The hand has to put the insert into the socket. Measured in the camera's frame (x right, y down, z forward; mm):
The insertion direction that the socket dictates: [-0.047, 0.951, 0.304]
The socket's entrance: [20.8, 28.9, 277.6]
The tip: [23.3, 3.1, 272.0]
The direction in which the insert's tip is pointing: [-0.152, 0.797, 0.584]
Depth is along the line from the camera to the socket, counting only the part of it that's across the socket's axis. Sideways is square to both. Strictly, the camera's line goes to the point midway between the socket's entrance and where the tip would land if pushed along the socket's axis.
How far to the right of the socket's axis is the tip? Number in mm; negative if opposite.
+1.0
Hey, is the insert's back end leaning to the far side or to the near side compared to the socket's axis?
near side
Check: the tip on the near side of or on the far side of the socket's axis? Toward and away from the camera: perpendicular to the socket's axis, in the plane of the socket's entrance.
far side
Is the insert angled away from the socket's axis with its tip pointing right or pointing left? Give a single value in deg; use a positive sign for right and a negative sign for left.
-8
